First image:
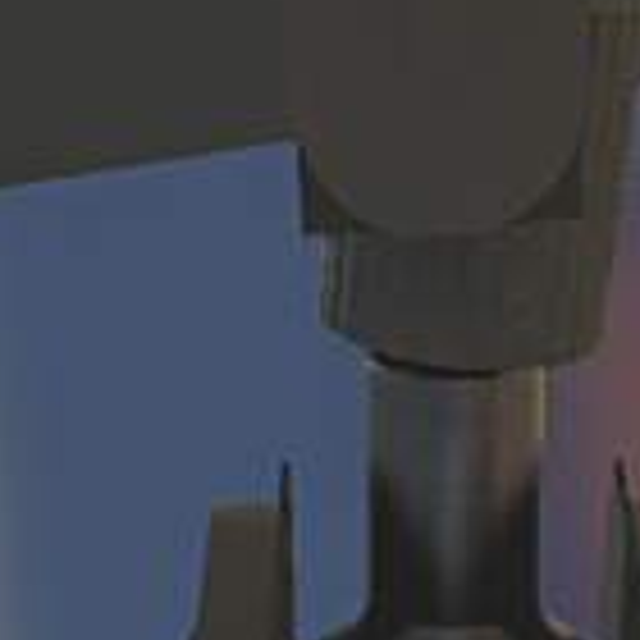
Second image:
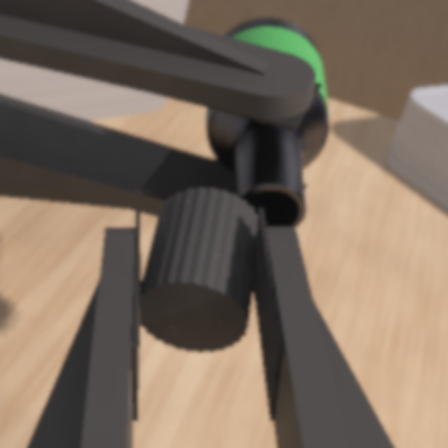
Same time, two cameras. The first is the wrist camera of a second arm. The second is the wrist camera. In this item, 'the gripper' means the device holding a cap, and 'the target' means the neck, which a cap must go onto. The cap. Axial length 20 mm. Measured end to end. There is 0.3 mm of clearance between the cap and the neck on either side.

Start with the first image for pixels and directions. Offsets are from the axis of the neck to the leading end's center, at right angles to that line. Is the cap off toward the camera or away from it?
toward
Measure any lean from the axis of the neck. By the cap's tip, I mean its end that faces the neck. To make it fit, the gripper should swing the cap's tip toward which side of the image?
Right
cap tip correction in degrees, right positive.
6
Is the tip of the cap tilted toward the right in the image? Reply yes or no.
no
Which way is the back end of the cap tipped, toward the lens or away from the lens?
Toward the lens
